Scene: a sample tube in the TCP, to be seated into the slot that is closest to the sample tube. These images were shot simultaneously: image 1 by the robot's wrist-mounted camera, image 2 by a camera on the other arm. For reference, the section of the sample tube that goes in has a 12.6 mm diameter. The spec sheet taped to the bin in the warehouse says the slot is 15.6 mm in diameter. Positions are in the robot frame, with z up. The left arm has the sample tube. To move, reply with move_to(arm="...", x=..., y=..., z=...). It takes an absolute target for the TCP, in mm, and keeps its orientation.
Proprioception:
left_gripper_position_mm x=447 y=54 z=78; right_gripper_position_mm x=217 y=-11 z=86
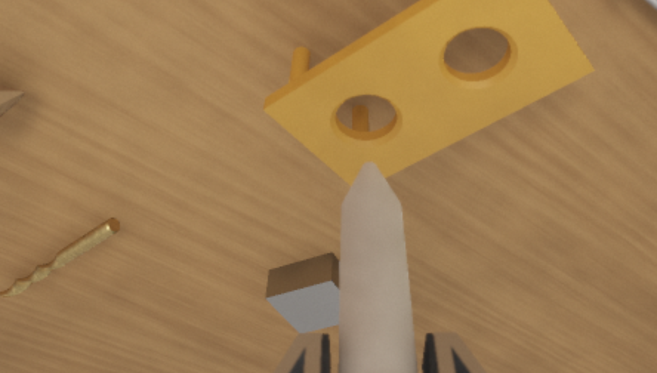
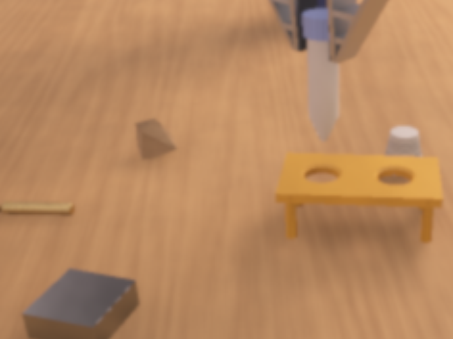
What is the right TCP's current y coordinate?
-11 mm
